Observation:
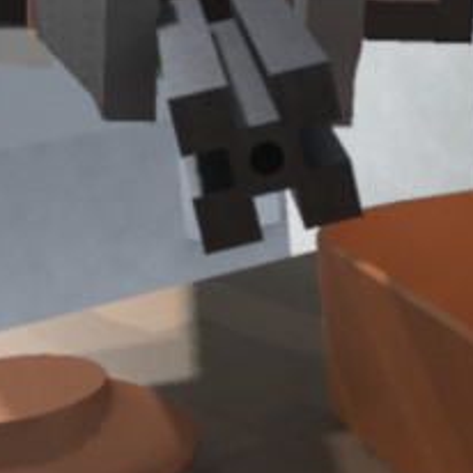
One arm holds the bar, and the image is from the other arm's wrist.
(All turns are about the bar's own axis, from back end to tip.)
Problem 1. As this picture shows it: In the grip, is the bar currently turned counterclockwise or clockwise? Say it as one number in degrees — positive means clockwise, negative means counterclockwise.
-15.5

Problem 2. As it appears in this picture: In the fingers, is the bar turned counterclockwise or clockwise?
counterclockwise

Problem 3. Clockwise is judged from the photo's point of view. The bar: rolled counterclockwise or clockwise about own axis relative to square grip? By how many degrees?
counterclockwise, 15.5°
